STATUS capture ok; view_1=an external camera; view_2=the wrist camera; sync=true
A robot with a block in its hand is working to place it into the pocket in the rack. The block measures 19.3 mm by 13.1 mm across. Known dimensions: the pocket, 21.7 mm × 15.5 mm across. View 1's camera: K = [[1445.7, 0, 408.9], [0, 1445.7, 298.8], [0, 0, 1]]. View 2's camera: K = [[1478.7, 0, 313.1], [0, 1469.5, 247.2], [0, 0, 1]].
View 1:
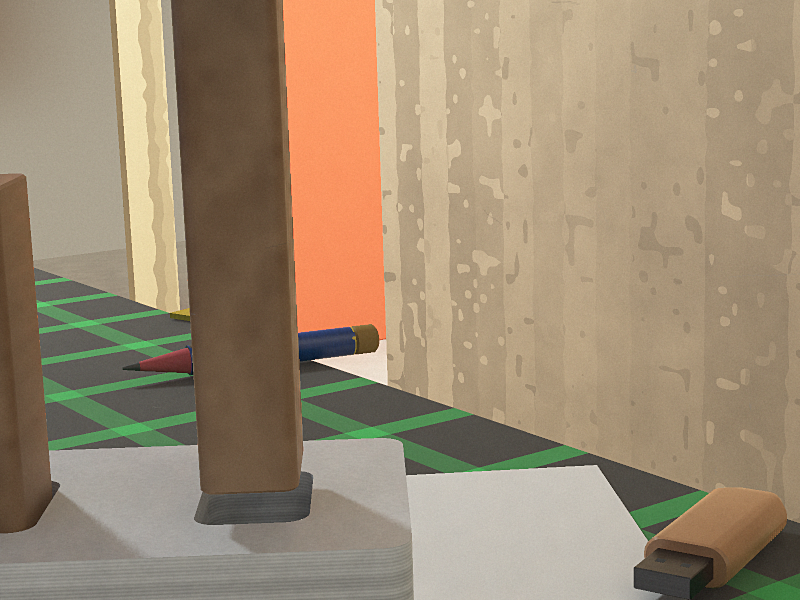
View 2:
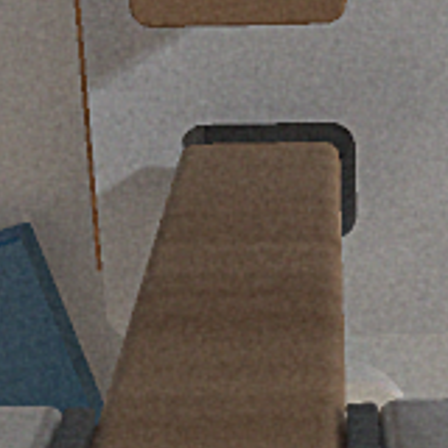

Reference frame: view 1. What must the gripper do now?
It's lined up and straight, so guide it straight in.
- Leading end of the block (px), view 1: (254, 471)
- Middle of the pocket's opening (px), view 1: (256, 496)
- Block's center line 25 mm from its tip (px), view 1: (244, 293)
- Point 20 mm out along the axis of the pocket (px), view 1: (248, 356)
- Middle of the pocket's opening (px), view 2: (268, 182)
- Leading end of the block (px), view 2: (261, 193)
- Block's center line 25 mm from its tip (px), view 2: (251, 269)
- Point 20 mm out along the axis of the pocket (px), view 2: (262, 239)
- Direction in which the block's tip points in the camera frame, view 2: [0.01, -0.36, 0.93]
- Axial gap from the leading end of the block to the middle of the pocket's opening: 0.0039 m
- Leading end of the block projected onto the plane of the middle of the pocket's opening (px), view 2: (262, 182)
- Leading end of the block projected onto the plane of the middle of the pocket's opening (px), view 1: (255, 498)

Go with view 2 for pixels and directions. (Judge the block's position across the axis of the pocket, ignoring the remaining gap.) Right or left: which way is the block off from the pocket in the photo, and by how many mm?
Left, 0.8 mm

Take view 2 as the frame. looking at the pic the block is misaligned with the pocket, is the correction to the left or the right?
to the right
